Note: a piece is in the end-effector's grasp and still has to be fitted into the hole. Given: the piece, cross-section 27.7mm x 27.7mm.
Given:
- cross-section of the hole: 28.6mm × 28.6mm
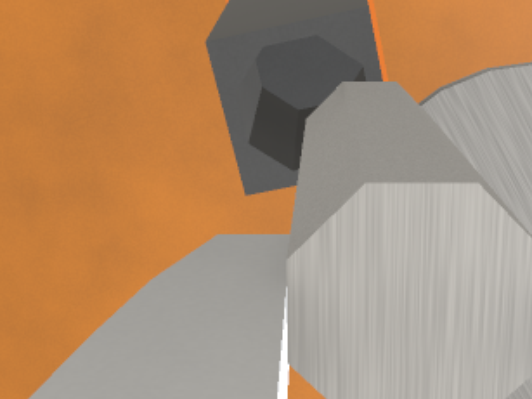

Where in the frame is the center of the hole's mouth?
[304, 104]
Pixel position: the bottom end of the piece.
[368, 144]
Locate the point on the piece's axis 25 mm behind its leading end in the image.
[374, 164]
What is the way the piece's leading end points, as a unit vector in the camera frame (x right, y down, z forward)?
[0.00, -0.29, 0.96]
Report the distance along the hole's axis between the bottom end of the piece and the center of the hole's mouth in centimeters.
Unclear when looking along the axis: roughly 0 to 0.6 cm. A look from the side would help.
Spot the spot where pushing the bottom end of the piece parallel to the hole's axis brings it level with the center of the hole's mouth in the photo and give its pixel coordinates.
[368, 140]
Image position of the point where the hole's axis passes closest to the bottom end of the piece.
[304, 108]
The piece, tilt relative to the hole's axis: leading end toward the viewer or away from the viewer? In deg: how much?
Away, 8 degrees
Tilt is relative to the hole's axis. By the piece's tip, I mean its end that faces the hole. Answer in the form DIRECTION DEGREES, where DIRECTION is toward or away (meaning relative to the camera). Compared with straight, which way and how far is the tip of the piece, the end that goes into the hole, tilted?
away 8
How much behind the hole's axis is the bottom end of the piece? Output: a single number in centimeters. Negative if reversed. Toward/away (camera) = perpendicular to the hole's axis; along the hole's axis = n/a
0.9
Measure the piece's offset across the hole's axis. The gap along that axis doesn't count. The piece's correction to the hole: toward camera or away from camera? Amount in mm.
Toward camera, 9 mm.
